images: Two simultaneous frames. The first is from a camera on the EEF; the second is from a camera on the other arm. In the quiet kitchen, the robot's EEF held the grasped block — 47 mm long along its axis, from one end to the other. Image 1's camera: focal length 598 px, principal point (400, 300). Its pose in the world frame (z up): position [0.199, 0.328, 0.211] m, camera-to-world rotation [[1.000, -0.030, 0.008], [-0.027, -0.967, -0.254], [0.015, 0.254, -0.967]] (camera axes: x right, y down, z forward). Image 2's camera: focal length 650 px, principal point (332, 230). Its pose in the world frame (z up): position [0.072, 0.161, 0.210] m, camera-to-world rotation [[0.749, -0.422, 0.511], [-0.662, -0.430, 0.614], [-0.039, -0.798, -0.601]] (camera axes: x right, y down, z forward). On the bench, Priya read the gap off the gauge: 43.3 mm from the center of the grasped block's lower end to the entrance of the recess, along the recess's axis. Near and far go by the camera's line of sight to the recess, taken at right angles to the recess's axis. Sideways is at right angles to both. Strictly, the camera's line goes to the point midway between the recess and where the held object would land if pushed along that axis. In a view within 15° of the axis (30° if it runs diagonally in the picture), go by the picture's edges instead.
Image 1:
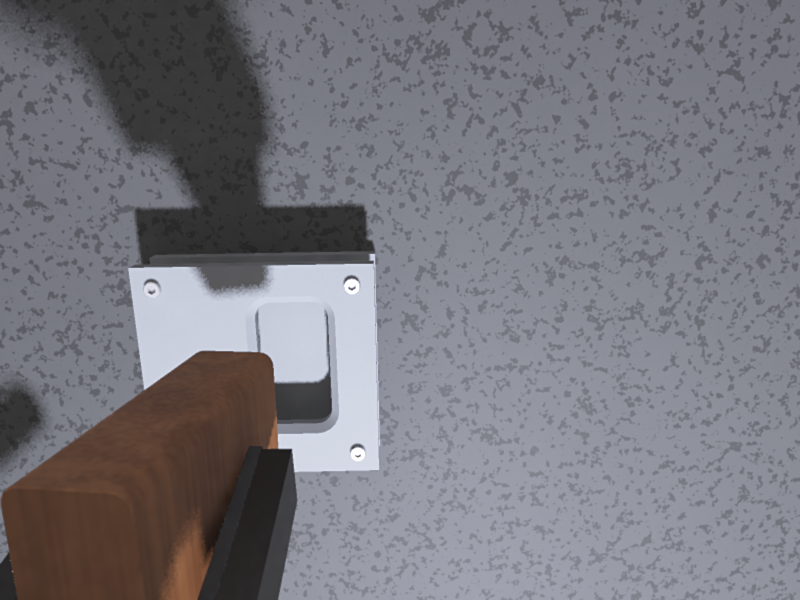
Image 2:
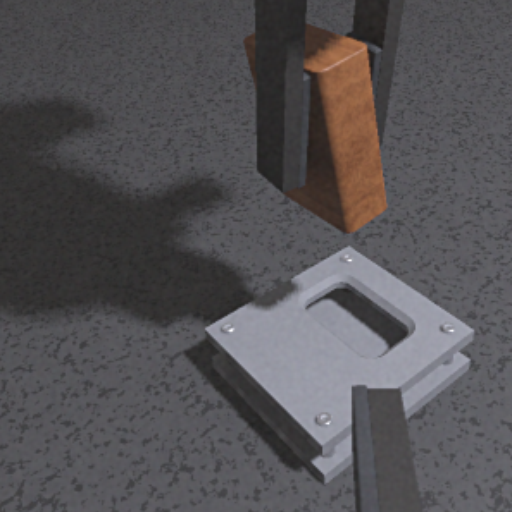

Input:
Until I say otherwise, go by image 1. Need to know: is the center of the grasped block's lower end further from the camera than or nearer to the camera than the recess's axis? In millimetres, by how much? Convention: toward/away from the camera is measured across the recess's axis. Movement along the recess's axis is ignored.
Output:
Nearer, 2.5 mm

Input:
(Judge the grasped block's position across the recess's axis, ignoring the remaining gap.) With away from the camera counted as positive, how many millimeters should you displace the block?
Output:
2.5 mm

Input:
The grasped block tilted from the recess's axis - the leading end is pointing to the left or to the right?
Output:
Right

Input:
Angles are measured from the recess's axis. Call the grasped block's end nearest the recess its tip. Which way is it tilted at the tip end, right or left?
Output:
right
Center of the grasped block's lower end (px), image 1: (237, 428)
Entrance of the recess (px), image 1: (293, 367)
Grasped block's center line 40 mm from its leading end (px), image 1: (116, 570)
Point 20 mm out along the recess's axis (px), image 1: (279, 399)
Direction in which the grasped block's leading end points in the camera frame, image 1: [0.11, -0.23, 0.97]
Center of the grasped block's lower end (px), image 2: (332, 199)
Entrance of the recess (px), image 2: (355, 313)
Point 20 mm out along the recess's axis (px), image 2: (353, 265)
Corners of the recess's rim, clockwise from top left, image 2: (298, 300), (341, 274), (414, 326), (370, 357)
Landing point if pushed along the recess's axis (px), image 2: (337, 310)
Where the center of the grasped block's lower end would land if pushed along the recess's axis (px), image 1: (279, 351)

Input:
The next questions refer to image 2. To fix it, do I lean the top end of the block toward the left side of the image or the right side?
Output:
Right side

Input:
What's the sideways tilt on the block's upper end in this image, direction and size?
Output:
Left, 6°
